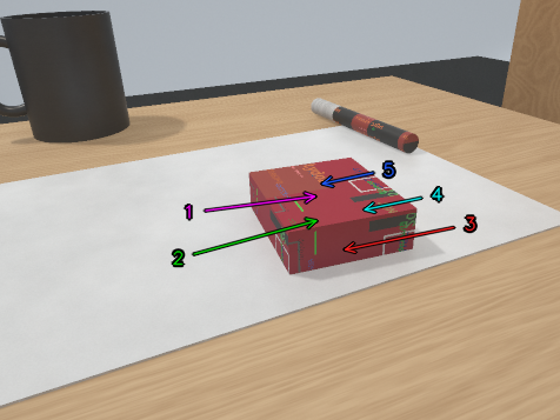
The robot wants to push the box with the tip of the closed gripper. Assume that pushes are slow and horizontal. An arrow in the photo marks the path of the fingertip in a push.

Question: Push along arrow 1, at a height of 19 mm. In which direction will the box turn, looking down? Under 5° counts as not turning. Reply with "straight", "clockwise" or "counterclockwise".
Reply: straight

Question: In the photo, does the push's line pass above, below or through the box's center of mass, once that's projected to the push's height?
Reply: Through it

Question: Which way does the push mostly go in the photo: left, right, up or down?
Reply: right

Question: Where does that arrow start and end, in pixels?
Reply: From [205, 210] to [314, 196]
